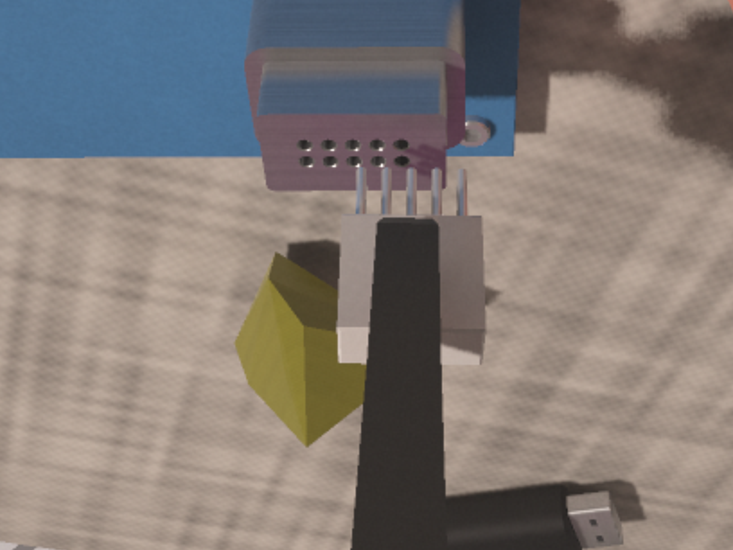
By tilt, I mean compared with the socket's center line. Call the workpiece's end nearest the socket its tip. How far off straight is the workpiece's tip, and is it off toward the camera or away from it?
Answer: 2°, toward the camera
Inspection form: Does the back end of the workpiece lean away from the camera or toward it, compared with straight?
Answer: The back end leans 2° away from the camera.
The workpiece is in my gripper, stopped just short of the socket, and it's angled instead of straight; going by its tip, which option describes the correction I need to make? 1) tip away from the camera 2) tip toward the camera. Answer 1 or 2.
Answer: 1
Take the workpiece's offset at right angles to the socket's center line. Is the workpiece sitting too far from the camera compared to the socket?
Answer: No
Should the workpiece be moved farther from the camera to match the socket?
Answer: Yes
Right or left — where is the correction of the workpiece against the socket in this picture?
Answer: Left
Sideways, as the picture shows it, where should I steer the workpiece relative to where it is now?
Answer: Further left
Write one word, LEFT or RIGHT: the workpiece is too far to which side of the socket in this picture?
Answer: RIGHT
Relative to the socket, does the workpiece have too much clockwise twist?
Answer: Yes.
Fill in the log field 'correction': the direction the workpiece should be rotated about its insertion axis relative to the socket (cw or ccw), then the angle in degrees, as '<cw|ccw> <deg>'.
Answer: ccw 3
